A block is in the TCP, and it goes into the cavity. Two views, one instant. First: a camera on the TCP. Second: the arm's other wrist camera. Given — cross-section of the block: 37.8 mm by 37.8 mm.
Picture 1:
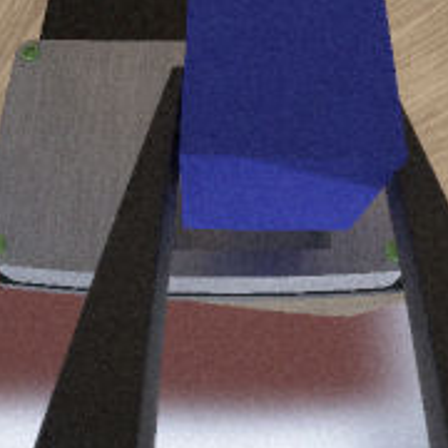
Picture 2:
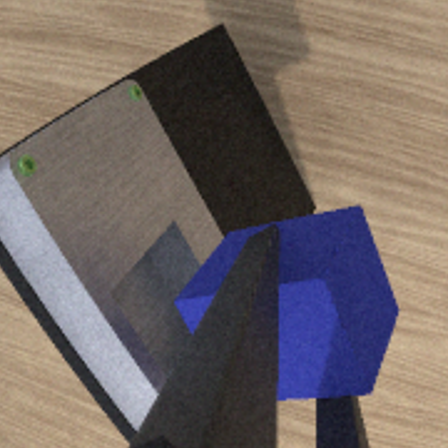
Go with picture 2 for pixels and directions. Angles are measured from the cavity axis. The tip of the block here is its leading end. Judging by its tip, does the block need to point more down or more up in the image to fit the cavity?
down

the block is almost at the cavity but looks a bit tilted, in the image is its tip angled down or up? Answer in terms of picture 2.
its tip is angled up.

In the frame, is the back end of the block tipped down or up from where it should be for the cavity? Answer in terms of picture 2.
down

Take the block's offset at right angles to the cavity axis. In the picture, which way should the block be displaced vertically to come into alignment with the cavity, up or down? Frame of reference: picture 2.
Up

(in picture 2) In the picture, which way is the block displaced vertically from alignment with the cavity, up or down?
Down

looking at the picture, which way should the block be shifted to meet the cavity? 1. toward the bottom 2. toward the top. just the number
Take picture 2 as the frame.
2
